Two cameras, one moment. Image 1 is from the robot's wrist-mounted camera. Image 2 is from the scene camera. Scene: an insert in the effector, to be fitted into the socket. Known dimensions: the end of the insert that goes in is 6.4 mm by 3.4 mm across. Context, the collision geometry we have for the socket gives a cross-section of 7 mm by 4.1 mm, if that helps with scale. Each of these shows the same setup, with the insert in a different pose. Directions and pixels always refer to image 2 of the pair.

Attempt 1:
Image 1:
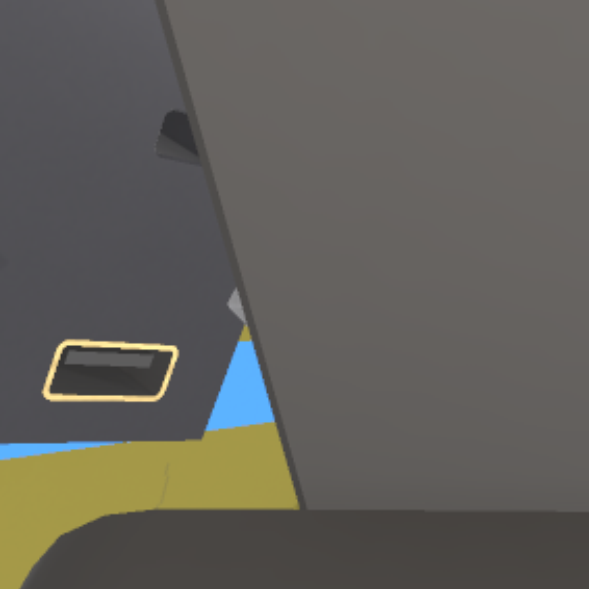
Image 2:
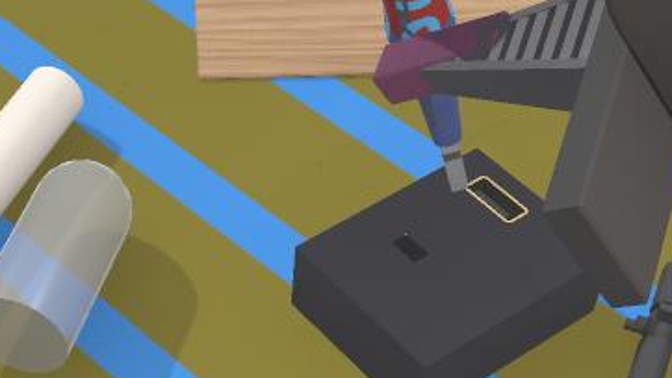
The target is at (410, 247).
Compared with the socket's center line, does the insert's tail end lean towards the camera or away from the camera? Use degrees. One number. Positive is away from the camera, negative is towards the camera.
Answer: -7

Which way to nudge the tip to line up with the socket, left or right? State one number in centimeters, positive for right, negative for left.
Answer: -0.67

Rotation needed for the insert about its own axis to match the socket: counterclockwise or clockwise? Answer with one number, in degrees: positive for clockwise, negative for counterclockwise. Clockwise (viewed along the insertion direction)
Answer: -31

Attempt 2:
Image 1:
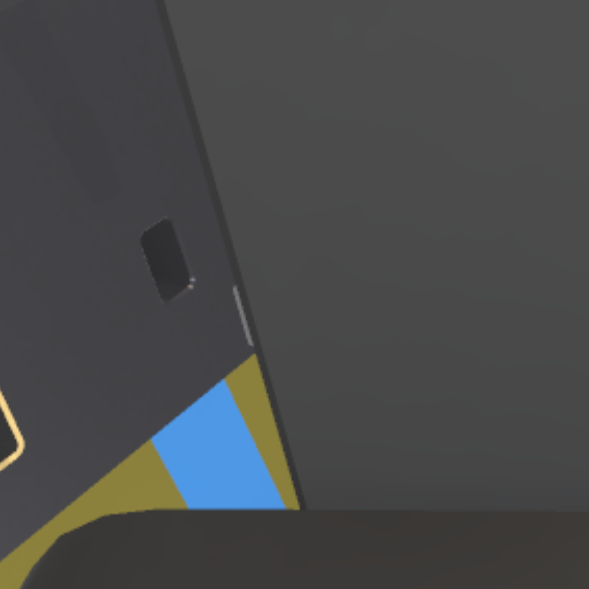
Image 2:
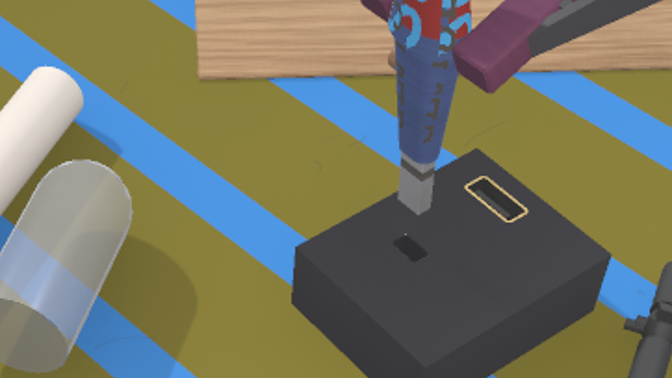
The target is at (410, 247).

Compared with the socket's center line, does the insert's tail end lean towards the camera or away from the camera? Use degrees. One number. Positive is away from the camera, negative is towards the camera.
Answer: 0

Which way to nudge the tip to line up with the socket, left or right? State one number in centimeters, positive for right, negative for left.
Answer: 0.07

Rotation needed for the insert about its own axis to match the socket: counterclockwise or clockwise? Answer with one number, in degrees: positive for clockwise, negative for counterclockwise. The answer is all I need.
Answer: 0
